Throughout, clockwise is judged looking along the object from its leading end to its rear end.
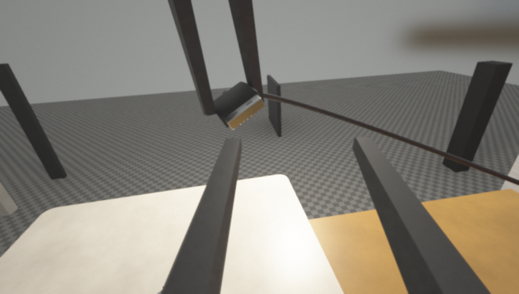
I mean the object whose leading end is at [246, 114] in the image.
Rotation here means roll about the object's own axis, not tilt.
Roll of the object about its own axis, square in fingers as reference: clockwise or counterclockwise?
counterclockwise
